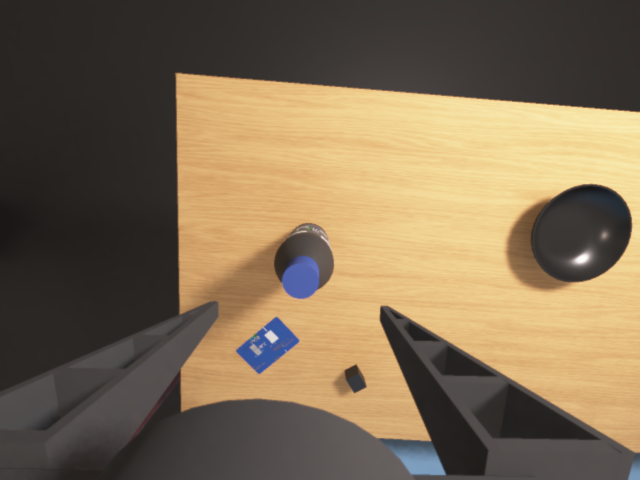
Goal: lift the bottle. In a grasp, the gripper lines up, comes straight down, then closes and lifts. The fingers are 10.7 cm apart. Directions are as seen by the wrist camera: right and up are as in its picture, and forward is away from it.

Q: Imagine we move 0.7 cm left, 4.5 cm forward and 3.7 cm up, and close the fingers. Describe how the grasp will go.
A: A finger catches its edge, and pushes it aside.

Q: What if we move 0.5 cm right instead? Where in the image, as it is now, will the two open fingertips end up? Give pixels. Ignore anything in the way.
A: [226, 308] and [387, 312]
